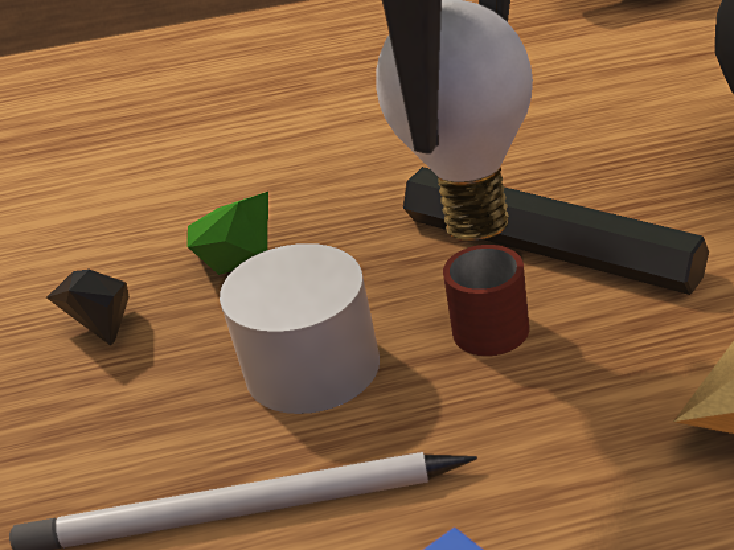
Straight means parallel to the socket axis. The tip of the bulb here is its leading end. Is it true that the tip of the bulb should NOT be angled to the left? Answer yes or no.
no
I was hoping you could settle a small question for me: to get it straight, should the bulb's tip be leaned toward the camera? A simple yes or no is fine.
No
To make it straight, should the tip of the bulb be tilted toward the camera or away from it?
The tip should be tilted 8.1° away from the camera.
